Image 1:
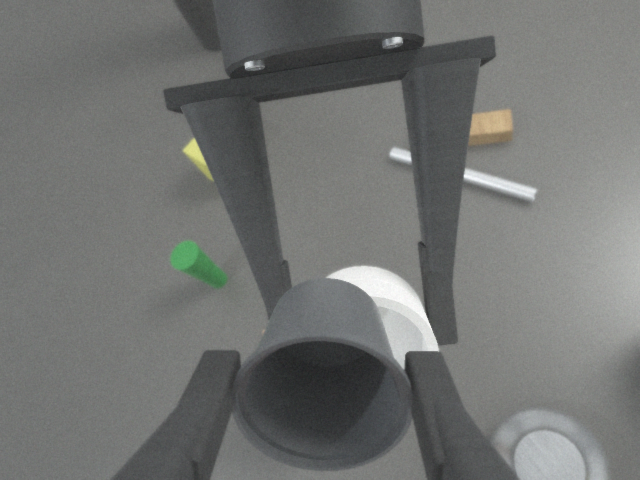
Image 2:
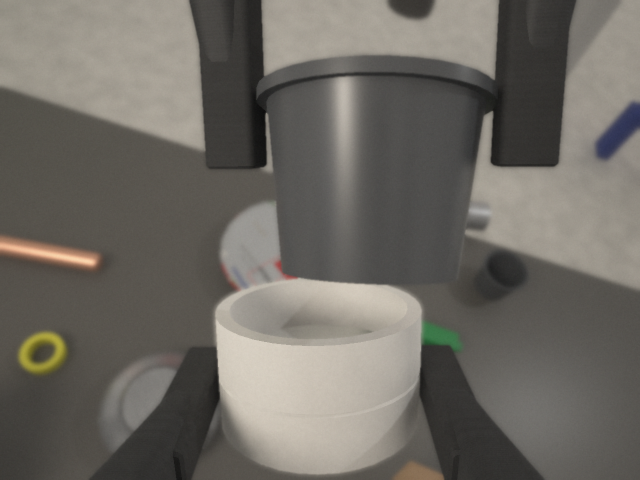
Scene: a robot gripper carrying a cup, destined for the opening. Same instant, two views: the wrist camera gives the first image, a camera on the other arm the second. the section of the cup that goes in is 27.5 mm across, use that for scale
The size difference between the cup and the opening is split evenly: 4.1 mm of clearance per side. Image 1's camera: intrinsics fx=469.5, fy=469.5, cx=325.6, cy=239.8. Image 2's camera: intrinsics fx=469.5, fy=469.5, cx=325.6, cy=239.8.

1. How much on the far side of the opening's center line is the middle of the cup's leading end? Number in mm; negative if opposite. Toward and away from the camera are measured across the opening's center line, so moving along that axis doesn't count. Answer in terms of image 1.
-19

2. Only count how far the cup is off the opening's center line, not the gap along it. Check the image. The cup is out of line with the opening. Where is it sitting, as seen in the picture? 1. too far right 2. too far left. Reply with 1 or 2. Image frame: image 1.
2

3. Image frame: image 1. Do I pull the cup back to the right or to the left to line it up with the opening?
right

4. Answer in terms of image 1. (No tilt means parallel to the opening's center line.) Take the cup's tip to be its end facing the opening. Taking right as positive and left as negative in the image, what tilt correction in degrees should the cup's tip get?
-2°

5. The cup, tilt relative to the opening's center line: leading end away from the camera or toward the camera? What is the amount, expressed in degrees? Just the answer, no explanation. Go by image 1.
Toward, 9 deg
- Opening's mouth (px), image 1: (366, 362)
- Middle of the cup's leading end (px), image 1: (326, 324)
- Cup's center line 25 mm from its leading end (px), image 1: (322, 399)
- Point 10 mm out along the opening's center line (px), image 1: (369, 382)
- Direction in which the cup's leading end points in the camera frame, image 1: [0.03, -0.45, 0.89]
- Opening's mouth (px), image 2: (318, 304)
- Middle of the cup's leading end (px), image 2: (368, 273)
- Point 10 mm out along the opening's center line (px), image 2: (317, 256)
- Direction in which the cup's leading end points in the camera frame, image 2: [-0.03, 1.00, 0.04]
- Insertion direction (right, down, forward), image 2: [0.01, 0.98, 0.19]
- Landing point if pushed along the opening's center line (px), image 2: (368, 342)
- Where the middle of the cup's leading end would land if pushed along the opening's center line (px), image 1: (327, 304)

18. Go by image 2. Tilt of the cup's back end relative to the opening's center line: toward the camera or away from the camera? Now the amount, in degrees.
Away, 9 deg

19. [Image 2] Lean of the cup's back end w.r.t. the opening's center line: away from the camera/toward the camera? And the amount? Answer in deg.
Away, 9 deg
